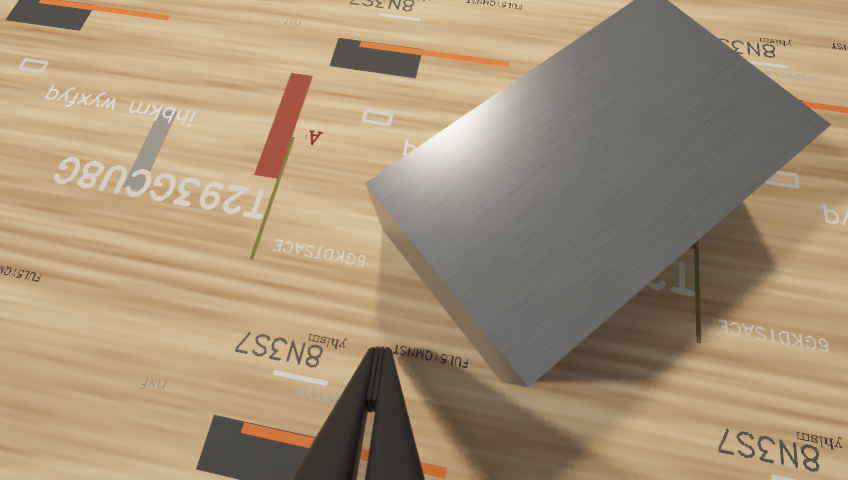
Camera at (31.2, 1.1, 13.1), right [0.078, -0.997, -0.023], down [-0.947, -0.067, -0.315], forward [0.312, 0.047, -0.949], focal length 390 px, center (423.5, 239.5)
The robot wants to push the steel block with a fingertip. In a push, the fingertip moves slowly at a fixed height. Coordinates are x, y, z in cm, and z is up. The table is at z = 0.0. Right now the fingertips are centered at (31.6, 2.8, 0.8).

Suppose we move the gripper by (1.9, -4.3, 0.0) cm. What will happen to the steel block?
It slides, and turns counterclockwise by about 10° (seen from above).

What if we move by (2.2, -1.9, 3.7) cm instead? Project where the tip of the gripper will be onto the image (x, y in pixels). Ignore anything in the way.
(453, 255)

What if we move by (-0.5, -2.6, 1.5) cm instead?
(468, 379)
